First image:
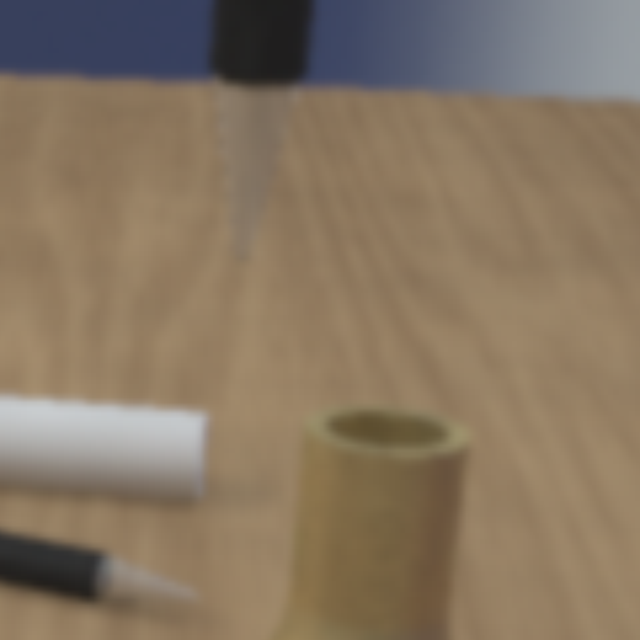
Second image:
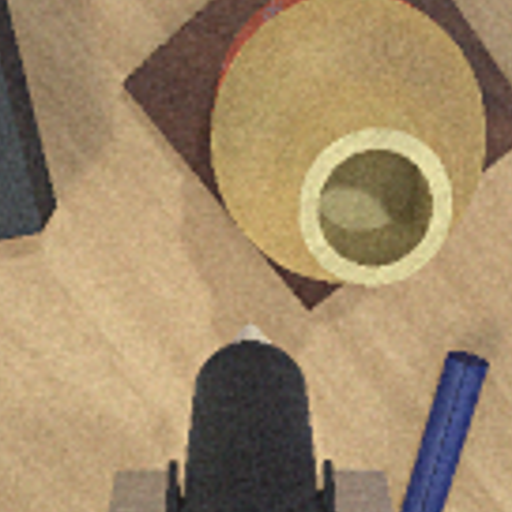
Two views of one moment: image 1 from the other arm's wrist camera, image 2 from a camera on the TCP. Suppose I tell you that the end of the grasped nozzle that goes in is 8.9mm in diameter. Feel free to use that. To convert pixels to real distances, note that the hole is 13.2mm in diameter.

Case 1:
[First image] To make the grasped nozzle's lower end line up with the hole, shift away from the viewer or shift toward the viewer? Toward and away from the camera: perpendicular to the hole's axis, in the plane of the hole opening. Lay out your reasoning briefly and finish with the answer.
The first image: tip at (242, 257), hole at (387, 429)
The second image: tip at (250, 332), hole at (375, 209)
Let g be the gap along the axis, d the offset away from the first image's camera, and s the offset to the right in the first image
s ≈ -16.9 mm
In the first image it looks 17.1 mm out along the axis: 0.96 g + 0.3 d + 0.01 s = 17.1
In the second image it looks 6.0 mm out along the axis: 0.22 g - 0.96 d - 0.16 s = 6.0
Solving: g = 17.8 mm, d = 0.6 mm
Answer: Toward

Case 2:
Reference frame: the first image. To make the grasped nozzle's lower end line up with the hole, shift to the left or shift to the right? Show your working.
Tip at (242, 257), hole at (387, 429)
Gap along the axis ≈ 17.8 mm
Pushed straight in, it lands at (229, 415)
Its miss has a component of 158.8 px to the left
Scale that way ≈ 9.37 px/mm
Offset = 158.8 / 9.37 = 16.9 mm
Answer: Right

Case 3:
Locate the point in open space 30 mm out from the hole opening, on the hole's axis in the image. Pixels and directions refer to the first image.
(416, 155)

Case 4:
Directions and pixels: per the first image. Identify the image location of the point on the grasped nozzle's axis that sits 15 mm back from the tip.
(253, 118)

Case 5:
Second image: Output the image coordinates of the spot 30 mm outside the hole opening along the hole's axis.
(402, 275)

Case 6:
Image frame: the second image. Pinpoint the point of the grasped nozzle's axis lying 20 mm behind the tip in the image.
(250, 395)

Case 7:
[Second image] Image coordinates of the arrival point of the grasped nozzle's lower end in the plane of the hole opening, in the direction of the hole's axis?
(250, 287)
